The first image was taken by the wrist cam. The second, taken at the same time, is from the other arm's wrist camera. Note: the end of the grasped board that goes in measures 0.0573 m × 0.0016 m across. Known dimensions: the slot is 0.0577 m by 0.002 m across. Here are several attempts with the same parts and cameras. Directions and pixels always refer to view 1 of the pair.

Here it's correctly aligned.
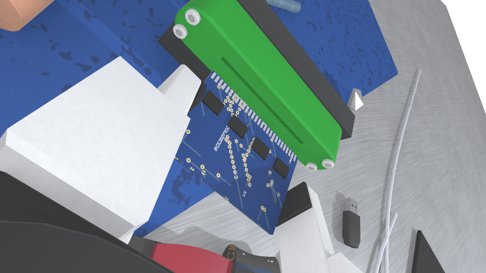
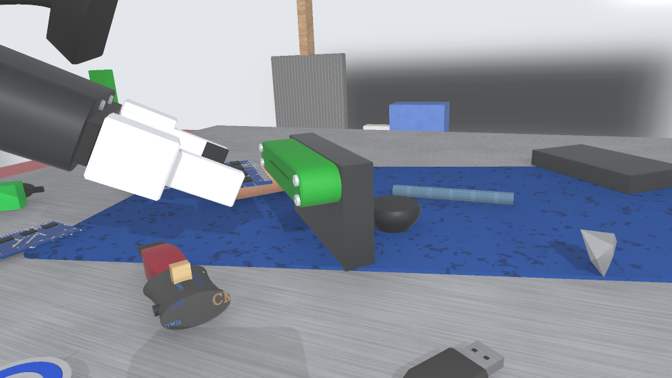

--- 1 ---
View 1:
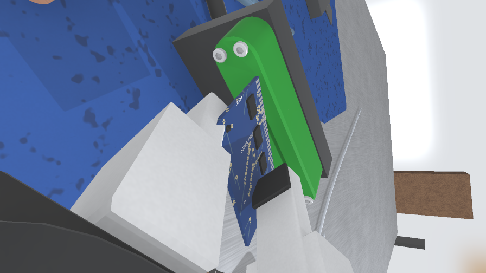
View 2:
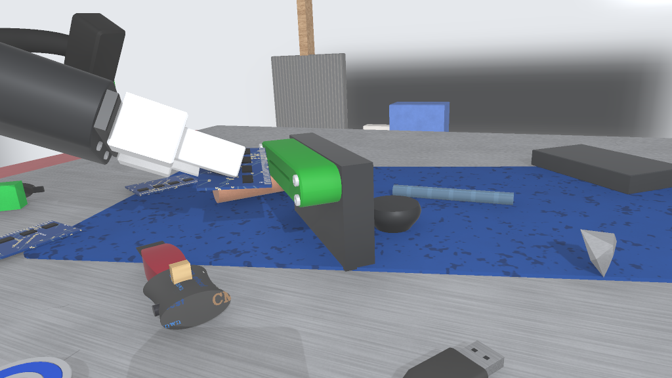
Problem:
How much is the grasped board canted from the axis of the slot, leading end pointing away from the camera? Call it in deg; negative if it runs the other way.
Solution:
+8

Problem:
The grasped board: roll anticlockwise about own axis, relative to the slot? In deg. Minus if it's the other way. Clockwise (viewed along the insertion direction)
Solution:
-11

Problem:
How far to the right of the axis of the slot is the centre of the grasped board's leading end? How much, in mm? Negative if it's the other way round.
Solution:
-4.1

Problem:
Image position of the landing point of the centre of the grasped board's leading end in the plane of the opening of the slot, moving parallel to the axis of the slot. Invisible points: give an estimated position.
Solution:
(269, 128)

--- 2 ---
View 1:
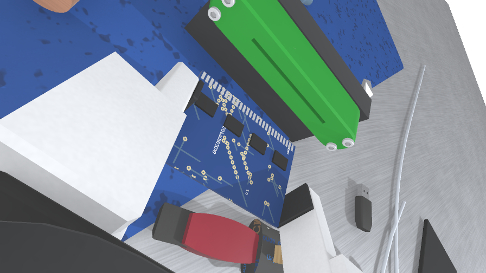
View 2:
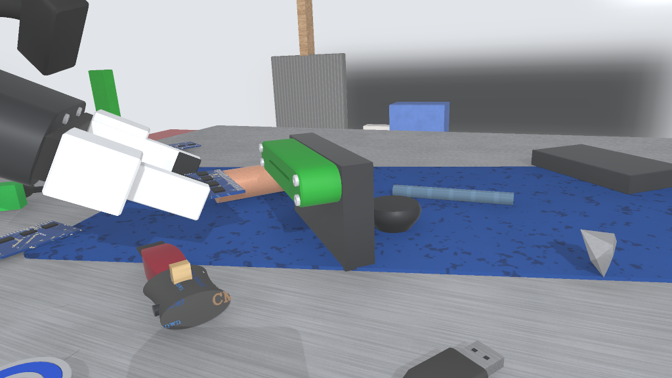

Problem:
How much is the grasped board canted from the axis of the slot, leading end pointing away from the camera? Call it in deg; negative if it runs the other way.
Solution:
-4

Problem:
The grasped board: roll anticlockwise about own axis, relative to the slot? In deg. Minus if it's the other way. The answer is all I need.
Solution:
0

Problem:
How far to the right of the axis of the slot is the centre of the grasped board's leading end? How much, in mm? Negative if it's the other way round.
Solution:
-10.2

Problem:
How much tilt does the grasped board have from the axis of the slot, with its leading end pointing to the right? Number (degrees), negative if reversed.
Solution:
-7

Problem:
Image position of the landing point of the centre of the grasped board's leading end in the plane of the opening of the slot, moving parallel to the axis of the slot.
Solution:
(271, 76)

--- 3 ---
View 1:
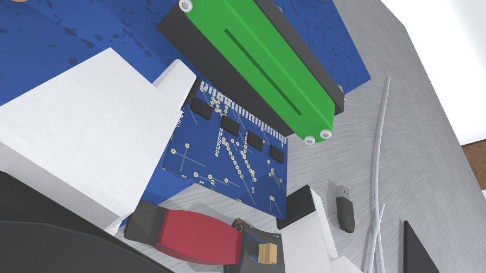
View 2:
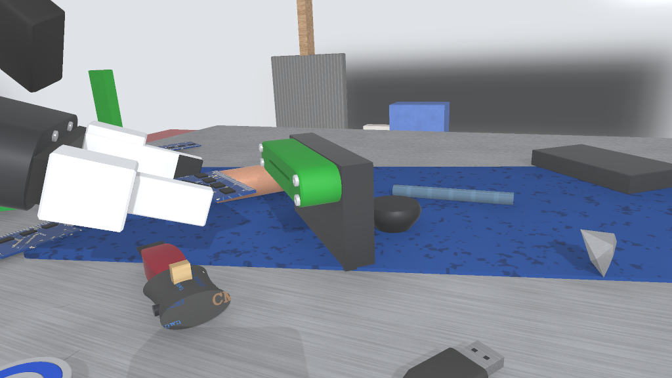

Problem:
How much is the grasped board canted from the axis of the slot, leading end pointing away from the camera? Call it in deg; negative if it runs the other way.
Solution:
-8

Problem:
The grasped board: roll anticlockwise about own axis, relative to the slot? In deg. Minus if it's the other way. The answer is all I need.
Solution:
0

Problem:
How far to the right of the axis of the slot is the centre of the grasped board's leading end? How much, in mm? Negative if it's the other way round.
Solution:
-2.4

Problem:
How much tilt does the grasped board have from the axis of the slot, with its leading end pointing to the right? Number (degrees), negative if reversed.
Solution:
-13

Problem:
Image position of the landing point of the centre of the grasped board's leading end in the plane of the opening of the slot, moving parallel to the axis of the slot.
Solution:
(259, 79)

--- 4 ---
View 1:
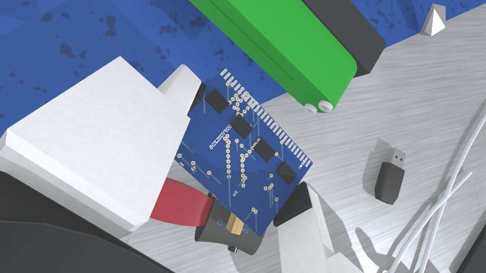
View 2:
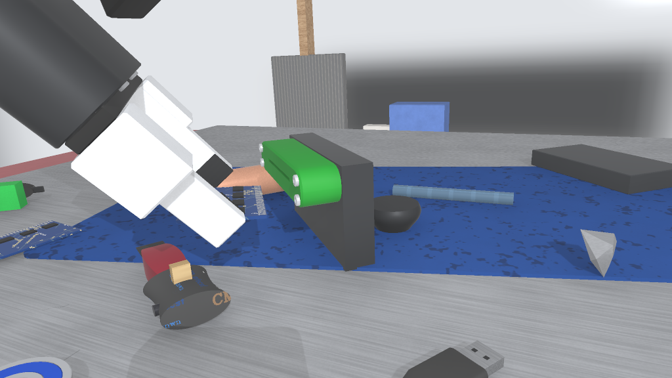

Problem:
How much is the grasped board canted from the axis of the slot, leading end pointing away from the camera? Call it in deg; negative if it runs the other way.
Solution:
+5

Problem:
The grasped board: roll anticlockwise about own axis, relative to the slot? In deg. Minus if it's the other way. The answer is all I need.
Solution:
+1

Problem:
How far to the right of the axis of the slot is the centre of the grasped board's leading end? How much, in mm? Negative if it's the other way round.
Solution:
+30.7

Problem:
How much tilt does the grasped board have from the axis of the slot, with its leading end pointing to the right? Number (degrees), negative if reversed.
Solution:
+7

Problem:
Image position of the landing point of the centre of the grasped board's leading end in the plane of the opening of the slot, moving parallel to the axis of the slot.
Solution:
(289, 89)
